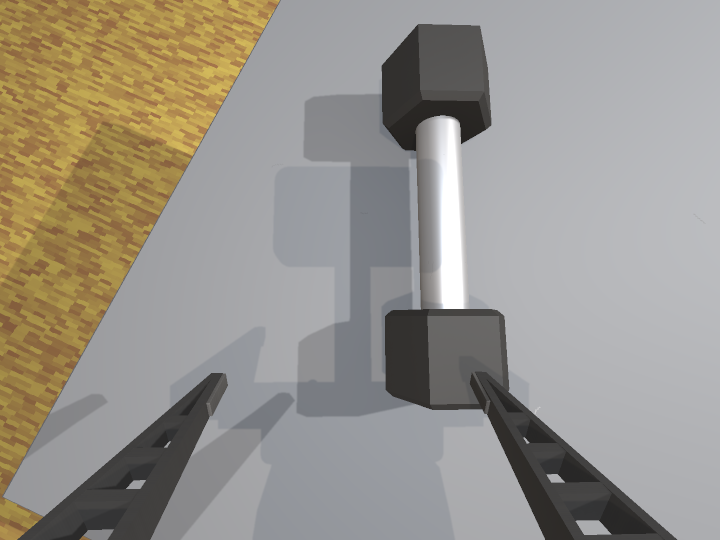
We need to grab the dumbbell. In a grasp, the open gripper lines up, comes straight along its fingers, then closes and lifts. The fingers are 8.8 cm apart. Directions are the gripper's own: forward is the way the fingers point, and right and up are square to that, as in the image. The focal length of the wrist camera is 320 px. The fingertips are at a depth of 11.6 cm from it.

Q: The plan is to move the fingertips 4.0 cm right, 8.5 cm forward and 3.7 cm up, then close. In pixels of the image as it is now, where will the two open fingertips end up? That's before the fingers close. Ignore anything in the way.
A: [344, 222] and [497, 224]

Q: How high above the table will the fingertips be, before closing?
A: 1.4 cm

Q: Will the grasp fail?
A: No

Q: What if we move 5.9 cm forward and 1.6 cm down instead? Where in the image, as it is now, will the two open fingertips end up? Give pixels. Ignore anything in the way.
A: [270, 327] and [429, 327]

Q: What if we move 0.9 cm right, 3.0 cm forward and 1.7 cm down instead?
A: [275, 365] and [462, 364]

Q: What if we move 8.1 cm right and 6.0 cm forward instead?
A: [418, 301] and [577, 302]

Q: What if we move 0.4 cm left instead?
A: [216, 379] and [459, 377]
